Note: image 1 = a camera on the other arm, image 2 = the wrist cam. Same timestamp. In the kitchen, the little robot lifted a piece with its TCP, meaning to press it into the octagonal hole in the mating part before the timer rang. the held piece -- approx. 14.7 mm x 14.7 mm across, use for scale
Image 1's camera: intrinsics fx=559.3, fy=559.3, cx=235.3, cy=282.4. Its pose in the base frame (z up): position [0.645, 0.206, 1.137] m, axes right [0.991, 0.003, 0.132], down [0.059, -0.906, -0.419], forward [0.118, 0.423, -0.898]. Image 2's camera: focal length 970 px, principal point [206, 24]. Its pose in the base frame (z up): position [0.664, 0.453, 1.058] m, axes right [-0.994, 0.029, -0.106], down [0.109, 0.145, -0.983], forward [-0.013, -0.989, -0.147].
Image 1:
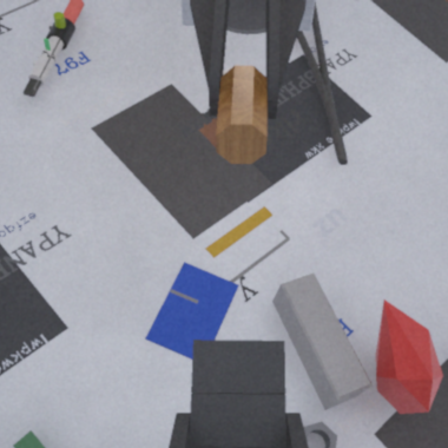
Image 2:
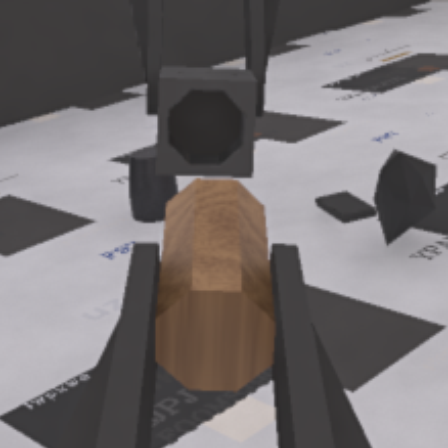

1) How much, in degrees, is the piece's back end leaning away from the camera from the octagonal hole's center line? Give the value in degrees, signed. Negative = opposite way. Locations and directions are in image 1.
+16
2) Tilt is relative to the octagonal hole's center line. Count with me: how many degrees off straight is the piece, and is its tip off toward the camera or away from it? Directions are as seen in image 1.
16 degrees, toward the camera.
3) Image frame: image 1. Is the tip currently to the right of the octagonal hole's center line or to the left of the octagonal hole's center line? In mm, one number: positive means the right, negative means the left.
-0.2
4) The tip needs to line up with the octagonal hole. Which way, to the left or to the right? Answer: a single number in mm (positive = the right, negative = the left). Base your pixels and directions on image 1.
+0.2
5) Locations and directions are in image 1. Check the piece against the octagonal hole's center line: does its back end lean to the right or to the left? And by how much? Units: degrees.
right, 1 deg
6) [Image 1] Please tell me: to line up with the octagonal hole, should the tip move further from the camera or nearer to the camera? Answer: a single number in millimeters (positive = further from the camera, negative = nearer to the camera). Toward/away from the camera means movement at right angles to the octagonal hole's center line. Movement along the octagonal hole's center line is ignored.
-3.8
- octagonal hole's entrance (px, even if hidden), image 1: [239, 350]
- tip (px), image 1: [241, 144]
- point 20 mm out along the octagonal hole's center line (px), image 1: [240, 275]
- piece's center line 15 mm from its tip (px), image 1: [242, 112]
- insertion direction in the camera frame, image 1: [-0.01, 0.94, -0.35]
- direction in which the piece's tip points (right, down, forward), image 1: [-0.04, 0.81, -0.58]
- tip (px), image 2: [214, 222]
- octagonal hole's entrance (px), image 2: [206, 128]
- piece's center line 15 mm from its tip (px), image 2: [214, 279]
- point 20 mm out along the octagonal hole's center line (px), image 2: [208, 145]
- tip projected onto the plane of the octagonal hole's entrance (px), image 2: [206, 145]
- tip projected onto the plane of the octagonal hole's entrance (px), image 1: [238, 354]
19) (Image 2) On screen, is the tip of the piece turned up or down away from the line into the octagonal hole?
up
